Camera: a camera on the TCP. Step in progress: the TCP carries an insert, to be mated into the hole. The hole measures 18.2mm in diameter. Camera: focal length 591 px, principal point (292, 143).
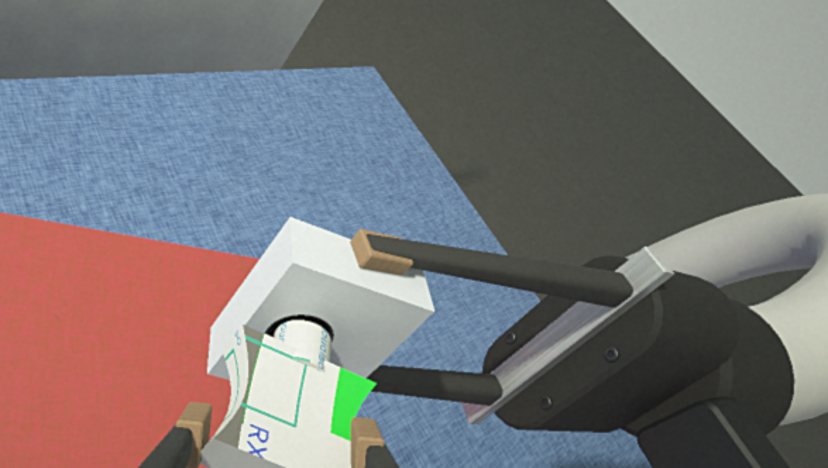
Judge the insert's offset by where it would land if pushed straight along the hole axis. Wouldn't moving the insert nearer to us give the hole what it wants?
No
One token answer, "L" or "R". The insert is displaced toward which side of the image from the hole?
R
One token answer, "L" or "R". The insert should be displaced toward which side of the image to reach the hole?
L
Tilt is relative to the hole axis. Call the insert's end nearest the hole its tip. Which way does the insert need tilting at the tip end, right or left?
Left
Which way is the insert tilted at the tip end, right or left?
Right
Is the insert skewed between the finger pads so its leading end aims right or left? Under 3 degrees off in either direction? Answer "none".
right
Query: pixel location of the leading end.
(303, 337)
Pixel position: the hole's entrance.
(299, 337)
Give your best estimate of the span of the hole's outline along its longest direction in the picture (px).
64 px
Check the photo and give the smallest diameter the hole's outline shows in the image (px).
40 px
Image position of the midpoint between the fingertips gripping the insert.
(280, 430)
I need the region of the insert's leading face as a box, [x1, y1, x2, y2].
[276, 320, 330, 353]
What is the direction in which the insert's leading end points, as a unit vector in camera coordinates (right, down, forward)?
[0.15, -0.60, 0.79]
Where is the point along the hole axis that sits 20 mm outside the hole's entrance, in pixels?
(302, 403)
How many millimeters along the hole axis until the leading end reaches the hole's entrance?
1.5 mm
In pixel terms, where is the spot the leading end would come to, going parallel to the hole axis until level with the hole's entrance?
(302, 333)
